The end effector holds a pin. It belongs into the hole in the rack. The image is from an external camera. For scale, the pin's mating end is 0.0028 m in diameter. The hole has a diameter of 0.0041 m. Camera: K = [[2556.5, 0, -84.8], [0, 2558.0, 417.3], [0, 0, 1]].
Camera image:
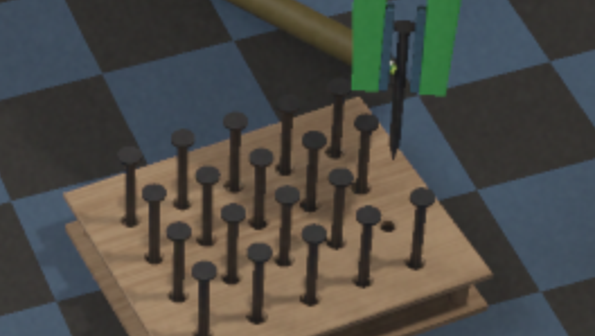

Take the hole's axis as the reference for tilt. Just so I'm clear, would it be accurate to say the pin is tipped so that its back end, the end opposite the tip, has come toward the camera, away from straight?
No
